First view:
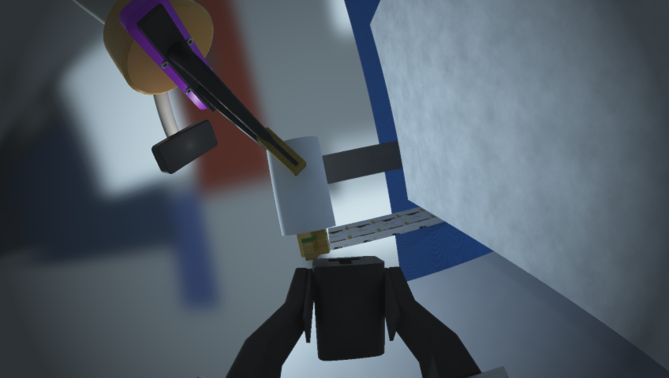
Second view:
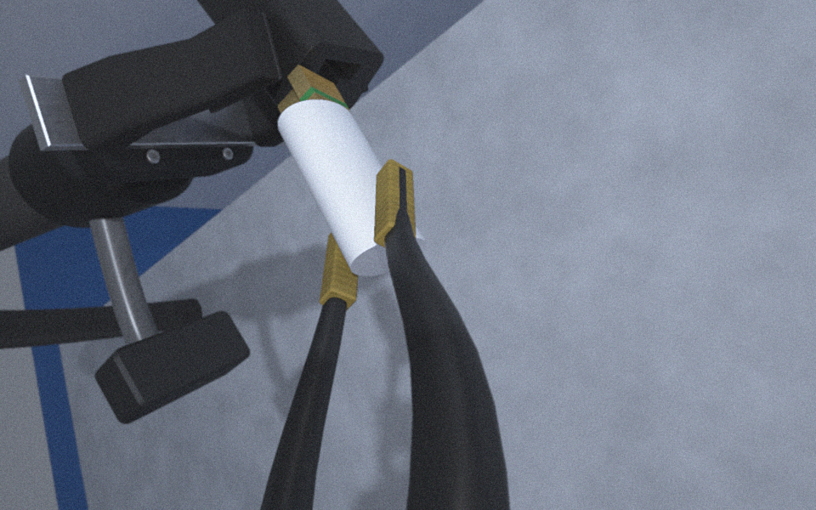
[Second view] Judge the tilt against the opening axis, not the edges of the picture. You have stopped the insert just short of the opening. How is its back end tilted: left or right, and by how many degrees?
Left, 7°
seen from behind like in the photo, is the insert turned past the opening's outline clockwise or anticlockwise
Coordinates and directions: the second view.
clockwise
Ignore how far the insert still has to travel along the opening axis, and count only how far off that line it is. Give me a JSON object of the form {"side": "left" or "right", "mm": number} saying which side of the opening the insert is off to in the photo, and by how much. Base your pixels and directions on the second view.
{"side": "left", "mm": 9}
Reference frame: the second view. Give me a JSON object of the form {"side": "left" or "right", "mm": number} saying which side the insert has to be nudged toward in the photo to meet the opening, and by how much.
{"side": "right", "mm": 9}
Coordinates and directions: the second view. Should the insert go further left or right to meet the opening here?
right
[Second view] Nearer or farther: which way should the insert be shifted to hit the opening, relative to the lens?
Farther
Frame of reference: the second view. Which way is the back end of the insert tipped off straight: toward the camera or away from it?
The back end is tipped toward the camera.
